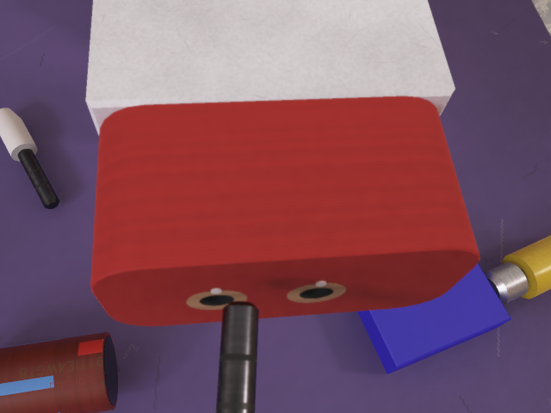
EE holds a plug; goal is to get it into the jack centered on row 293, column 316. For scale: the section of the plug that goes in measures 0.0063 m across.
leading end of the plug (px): (241, 304)
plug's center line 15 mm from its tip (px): (236, 394)
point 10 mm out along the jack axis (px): (323, 342)
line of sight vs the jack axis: 72.5°
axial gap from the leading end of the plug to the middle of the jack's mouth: 5.0 mm
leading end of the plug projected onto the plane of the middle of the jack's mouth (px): (239, 277)

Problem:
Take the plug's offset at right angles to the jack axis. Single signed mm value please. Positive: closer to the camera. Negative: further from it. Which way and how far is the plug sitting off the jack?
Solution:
14.1

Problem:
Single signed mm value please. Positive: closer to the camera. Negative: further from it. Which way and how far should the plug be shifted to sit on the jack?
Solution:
-14.1

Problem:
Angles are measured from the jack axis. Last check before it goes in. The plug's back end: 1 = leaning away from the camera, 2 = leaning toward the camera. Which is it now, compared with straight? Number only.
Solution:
1

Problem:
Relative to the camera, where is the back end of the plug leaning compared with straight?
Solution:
Away from the camera

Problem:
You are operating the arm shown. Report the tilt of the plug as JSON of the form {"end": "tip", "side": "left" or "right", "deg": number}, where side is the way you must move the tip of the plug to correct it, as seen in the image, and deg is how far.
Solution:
{"end": "tip", "side": "left", "deg": 7.4}

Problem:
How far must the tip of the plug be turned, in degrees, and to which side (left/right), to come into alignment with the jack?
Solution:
7.4 degrees, left
